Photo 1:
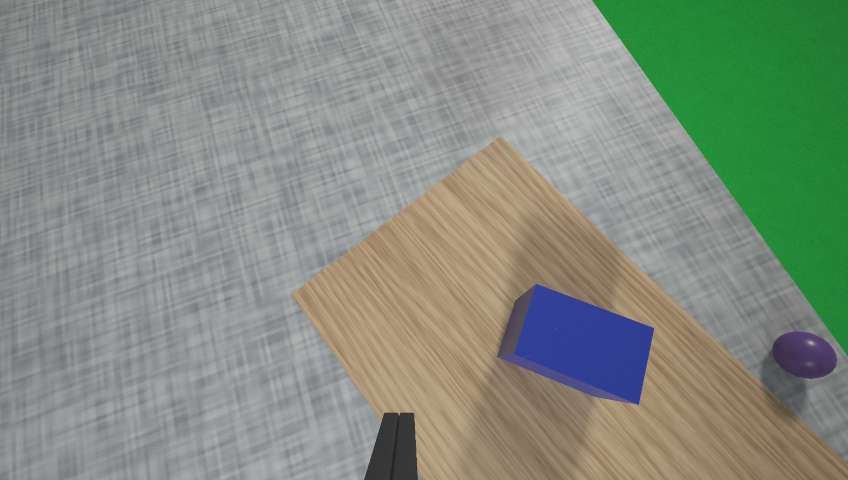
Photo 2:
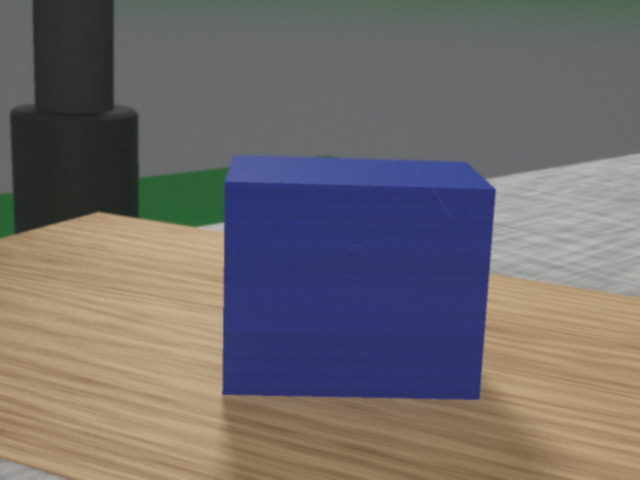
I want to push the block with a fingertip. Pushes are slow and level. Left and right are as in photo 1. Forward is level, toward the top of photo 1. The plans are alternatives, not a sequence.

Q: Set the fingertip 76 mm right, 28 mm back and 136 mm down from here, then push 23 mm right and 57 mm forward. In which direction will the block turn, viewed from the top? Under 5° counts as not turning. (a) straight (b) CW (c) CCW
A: c

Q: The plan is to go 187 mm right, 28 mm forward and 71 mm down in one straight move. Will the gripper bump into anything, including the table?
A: No

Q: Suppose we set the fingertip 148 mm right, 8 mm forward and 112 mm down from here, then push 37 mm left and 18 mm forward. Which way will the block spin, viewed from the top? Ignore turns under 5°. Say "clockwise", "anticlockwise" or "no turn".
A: no turn
